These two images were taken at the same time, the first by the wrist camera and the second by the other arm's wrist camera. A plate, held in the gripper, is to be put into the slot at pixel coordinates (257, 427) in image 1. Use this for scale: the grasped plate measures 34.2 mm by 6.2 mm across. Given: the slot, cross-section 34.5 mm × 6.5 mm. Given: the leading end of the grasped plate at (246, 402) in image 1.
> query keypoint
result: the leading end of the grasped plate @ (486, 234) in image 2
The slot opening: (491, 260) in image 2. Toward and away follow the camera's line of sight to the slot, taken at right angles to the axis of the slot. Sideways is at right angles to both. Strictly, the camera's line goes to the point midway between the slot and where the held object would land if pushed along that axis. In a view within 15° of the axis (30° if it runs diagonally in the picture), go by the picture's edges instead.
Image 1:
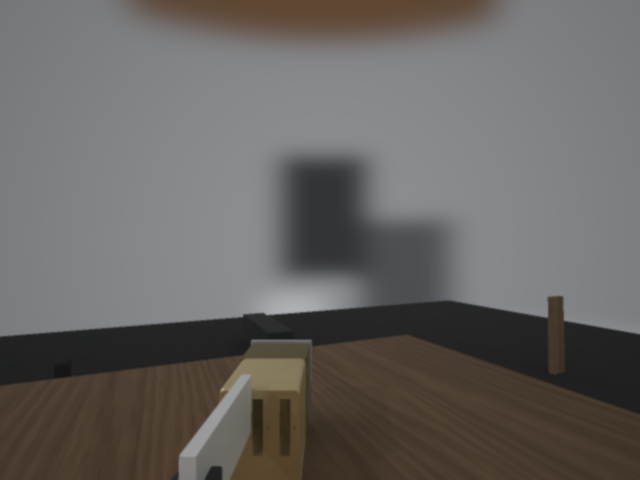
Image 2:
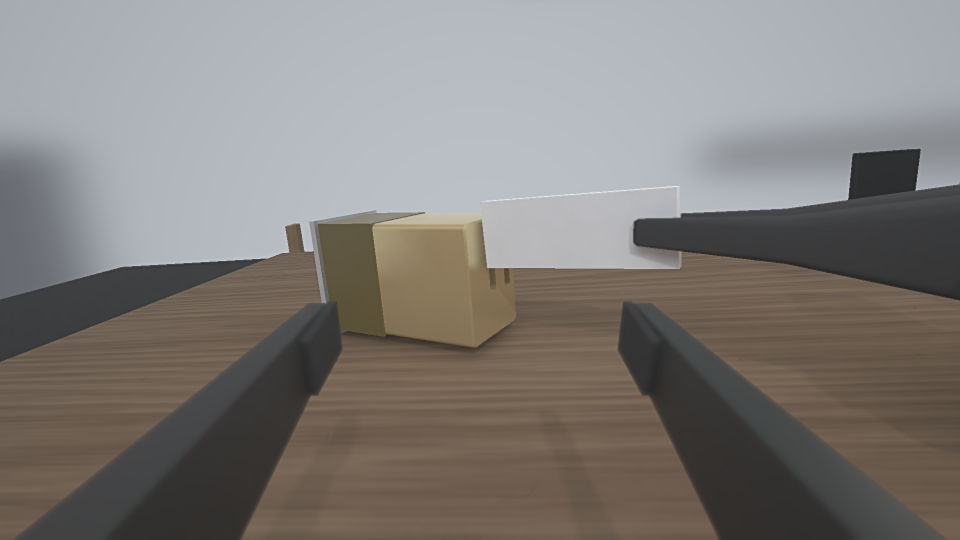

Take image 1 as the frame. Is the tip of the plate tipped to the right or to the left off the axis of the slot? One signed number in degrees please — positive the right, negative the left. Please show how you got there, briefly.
Tip at (246, 402)
50 mm back along its center line: (222, 444)
If it were straight, that would be at (222, 448)
The difference has a component of 1.8 px to the left
At about 2.13 px/mm, that's 1.8 / 2.13 = 0.8 mm
Its rear end leans asin(0.8 / 50) = 1° that way, so its tip points to the right
=> 1
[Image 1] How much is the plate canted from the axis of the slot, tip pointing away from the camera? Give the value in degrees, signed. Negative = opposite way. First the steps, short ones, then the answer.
Tip at (246, 402)
50 mm back along its center line: (222, 444)
If it were straight, that would be at (222, 448)
The difference has a component of 4.1 px nearer to the camera
At about 2.16 px/mm, that's 4.1 / 2.16 = 1.9 mm
Its rear end leans asin(1.9 / 50) = 2° that way, so its tip points further from the camera
=> 2
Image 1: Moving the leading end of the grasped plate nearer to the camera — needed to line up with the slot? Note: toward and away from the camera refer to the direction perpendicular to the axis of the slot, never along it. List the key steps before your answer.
Image 1: tip at (246, 402), slot at (257, 427)
Image 2: tip at (486, 234), slot at (491, 260)
Let g be the gap along the axis, d the offset away from image 1's camera, and s the offset to the right in image 1
s ≈ -12.4 mm
In image 1 it looks -9.9 mm out along the axis: 0.47 g + 0.88 d + 0.05 s = -9.9
In image 2 it looks -3.2 mm out along the axis: 0.87 g - 0.09 d + 0.48 s = -3.2
Solving: g = 2.0 mm, d = -11.6 mm
=> no
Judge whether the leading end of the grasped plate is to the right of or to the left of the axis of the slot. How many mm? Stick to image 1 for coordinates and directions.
left, 12.4 mm
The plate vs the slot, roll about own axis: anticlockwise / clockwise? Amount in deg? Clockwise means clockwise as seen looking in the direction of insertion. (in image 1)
0°
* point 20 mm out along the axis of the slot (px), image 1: (250, 445)
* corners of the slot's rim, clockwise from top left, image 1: (252, 398), (263, 398), (262, 455), (252, 455)
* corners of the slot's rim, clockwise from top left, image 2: (486, 230), (492, 228), (496, 290), (490, 293)
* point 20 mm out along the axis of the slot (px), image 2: (524, 262)
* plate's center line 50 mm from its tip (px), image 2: (579, 231)
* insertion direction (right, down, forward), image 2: [-0.86, -0.05, 0.51]
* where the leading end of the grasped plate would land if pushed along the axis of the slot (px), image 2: (483, 234)
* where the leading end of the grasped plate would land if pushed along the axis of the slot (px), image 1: (247, 401)
